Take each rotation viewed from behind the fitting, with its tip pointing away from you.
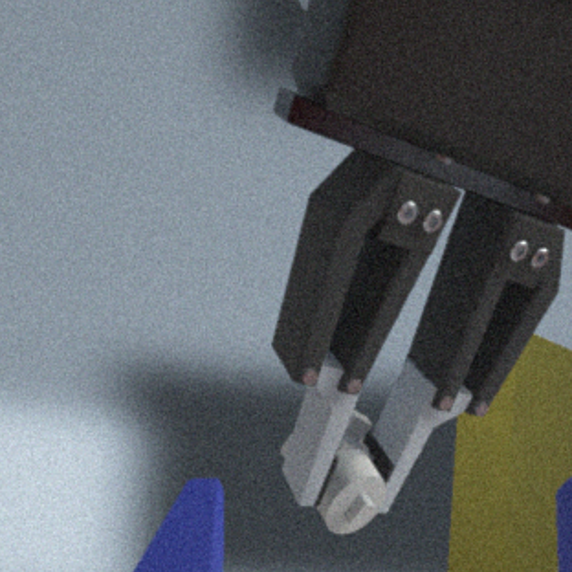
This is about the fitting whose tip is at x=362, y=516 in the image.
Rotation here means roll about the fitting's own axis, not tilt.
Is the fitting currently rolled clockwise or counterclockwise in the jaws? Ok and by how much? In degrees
counterclockwise, 17.7°
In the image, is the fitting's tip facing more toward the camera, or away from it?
toward
